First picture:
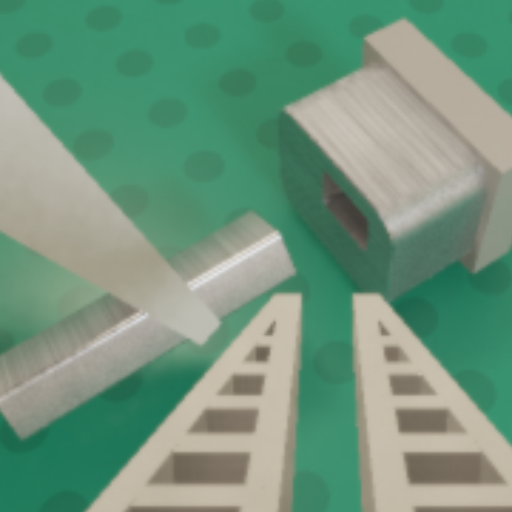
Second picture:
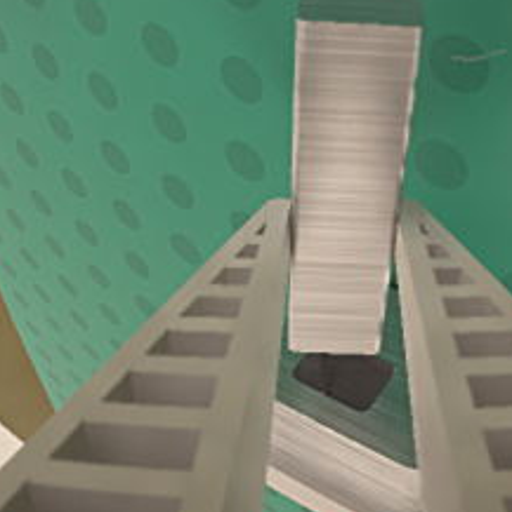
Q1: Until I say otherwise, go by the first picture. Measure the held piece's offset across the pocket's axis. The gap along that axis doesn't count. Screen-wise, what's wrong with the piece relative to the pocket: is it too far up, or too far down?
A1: It's too far up on the screen.
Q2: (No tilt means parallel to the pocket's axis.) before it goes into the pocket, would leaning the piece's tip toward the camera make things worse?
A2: yes
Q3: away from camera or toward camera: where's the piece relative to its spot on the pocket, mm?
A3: toward camera, 4 mm
